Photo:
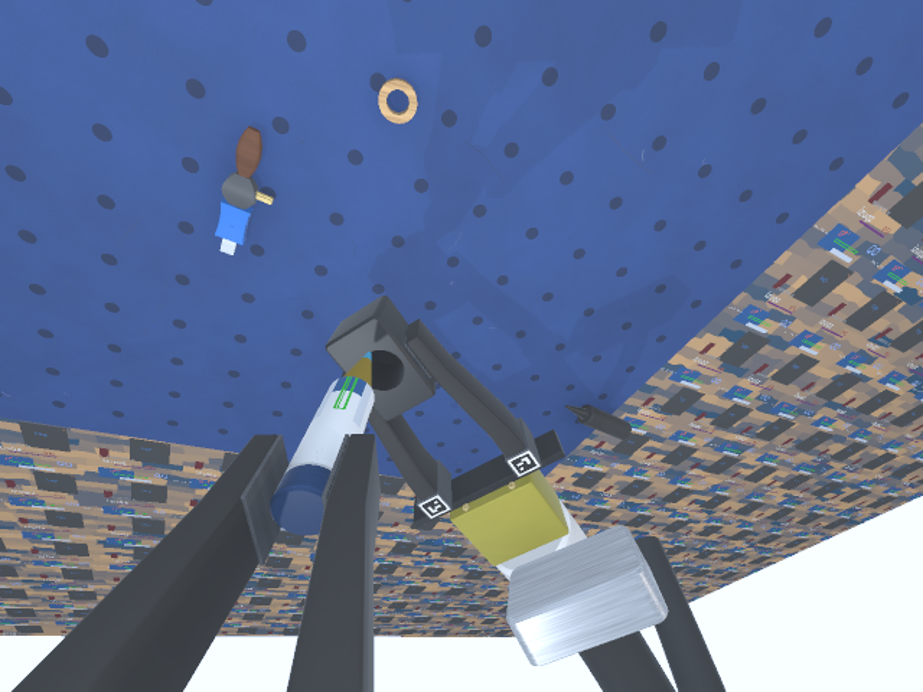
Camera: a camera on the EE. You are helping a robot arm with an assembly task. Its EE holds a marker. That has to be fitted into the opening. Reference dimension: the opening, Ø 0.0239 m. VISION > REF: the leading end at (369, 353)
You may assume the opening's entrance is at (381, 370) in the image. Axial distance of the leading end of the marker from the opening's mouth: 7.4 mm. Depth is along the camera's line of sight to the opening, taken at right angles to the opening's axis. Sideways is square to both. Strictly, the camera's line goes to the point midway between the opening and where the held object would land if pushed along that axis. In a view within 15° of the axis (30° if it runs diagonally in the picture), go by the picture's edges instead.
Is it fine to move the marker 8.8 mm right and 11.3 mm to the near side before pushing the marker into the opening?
No. That move goes the wrong way. Move the marker 8.8 mm right and 11.3 mm to the far side. Then push it straight in.
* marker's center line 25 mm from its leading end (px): (359, 378)
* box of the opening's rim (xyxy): [358, 350, 404, 390]
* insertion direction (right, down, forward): [-0.02, -0.42, 0.91]
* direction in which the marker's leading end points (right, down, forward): [-0.02, -0.42, 0.91]
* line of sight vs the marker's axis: 28°
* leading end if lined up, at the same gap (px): (379, 377)
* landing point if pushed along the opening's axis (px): (372, 346)
